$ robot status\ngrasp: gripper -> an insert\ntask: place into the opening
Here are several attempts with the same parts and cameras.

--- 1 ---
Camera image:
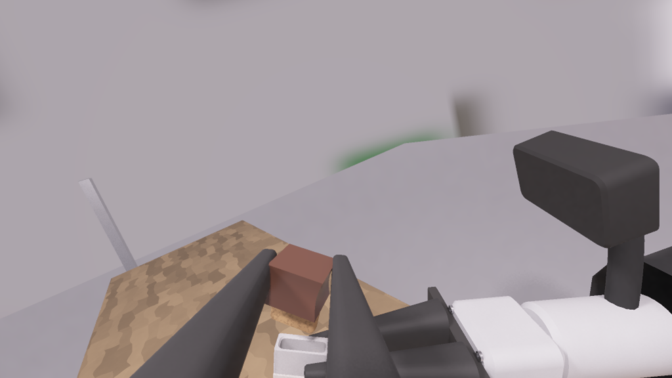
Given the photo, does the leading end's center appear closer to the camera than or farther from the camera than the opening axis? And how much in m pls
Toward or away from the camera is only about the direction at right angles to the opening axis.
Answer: closer, 0.0033 m
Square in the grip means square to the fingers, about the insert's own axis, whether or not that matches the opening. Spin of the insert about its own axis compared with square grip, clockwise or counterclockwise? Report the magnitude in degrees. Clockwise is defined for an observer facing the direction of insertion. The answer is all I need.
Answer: clockwise, 15.4 degrees
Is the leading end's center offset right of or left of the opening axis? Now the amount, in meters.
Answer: left, 0.0057 m
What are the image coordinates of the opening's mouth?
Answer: [303, 343]
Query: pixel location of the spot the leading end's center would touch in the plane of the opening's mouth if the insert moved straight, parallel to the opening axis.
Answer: [291, 349]

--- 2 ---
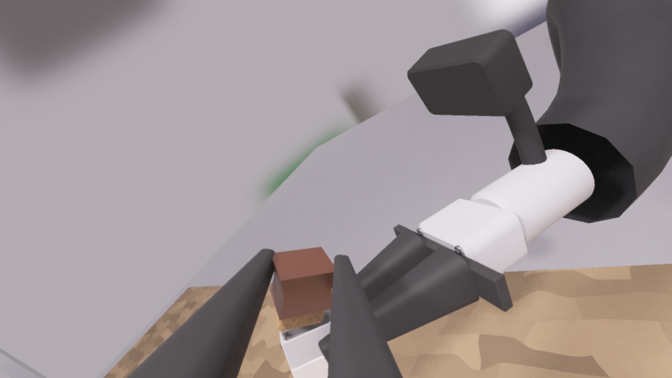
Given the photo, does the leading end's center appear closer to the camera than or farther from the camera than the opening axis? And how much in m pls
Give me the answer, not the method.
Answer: 0.0000 m
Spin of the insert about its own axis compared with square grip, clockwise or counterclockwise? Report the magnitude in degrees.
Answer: counterclockwise, 23.2 degrees
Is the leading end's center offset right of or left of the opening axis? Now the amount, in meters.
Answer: left, 0.0028 m
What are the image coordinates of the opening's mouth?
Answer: [307, 325]
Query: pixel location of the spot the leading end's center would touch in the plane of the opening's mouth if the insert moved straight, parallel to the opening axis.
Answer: [301, 328]

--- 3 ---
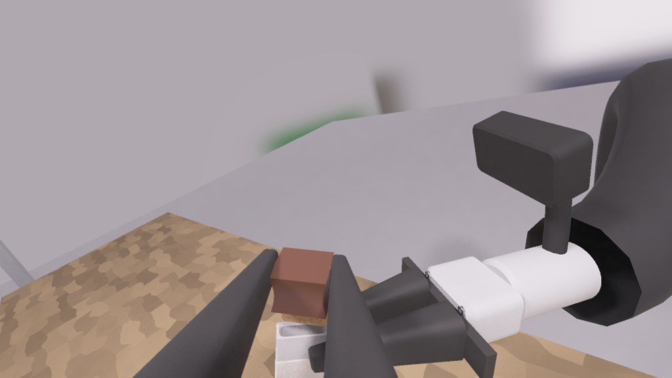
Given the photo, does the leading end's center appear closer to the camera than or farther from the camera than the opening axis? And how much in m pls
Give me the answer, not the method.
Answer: closer, 0.0044 m
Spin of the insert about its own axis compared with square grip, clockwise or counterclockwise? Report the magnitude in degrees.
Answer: clockwise, 7.3 degrees
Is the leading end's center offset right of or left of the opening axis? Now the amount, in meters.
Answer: right, 0.0006 m
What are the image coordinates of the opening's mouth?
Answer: [303, 328]
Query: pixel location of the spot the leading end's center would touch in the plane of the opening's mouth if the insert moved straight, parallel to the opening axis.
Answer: [304, 334]

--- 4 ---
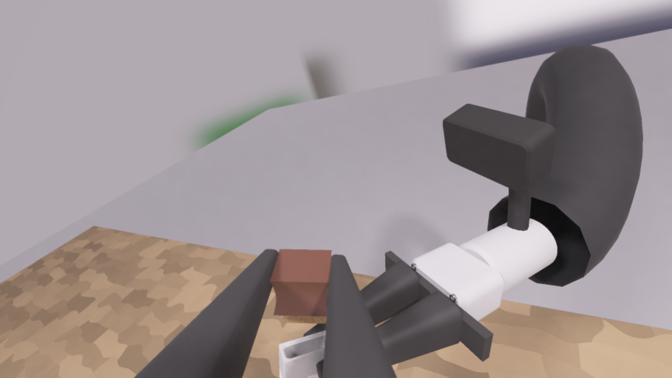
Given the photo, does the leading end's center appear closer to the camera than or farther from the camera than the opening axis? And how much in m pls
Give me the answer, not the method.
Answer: farther, 0.0038 m
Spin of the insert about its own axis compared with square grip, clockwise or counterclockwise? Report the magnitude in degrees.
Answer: counterclockwise, 0.3 degrees
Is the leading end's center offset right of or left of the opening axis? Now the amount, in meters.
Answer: left, 0.0017 m
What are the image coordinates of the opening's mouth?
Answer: [308, 345]
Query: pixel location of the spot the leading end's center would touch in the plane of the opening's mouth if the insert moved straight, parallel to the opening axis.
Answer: [305, 339]

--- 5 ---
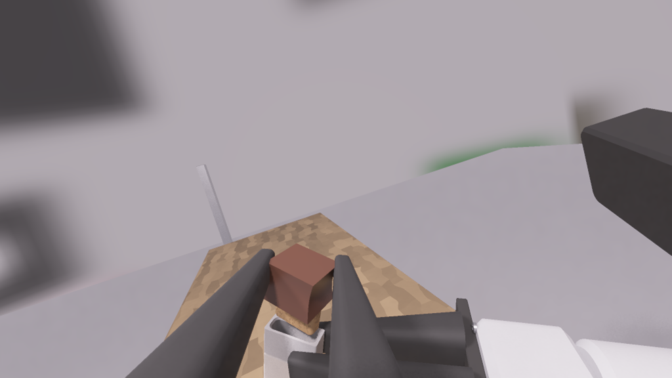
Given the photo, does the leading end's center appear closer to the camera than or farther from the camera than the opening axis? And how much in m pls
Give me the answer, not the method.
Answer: farther, 0.0018 m
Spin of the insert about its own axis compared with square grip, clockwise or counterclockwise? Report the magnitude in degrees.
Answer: clockwise, 29.3 degrees
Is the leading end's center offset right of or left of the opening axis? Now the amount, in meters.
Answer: right, 0.0007 m
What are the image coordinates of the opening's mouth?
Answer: [294, 329]
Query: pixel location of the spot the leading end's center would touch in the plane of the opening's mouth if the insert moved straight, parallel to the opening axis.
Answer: [296, 326]

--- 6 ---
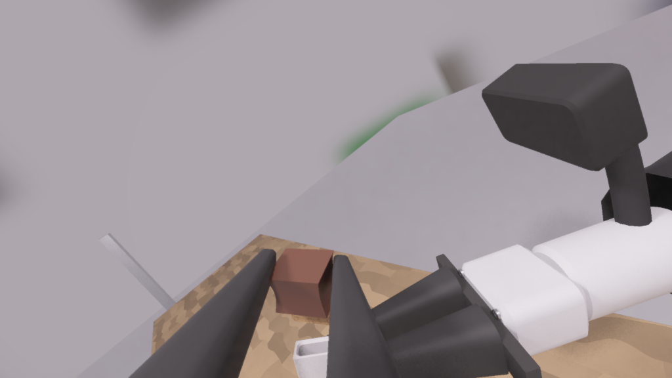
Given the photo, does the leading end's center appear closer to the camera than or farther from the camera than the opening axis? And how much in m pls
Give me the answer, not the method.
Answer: farther, 0.0024 m
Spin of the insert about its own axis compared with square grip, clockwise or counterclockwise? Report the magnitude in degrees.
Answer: clockwise, 15.0 degrees
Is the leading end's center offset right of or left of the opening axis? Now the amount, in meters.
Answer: right, 0.0006 m
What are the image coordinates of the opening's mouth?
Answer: [320, 346]
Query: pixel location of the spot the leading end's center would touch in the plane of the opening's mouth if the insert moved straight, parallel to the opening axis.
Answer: [321, 342]

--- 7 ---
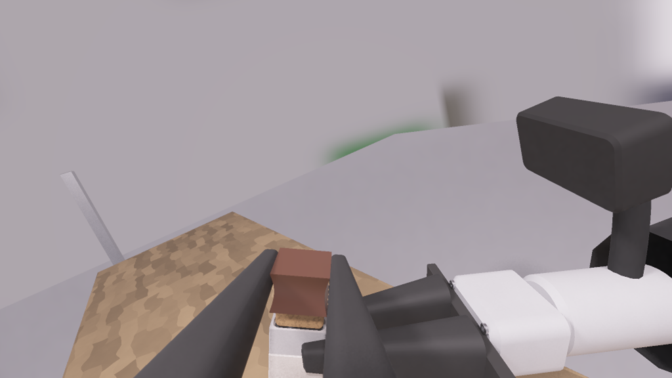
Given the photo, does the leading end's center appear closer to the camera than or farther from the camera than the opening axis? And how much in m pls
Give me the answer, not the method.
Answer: 0.0000 m
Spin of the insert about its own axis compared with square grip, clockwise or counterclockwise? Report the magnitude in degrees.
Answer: 0.0 degrees
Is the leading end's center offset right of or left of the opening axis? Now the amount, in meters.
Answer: 0.0000 m
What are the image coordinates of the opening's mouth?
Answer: [299, 322]
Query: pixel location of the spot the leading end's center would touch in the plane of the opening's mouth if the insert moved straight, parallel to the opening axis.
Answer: [299, 322]
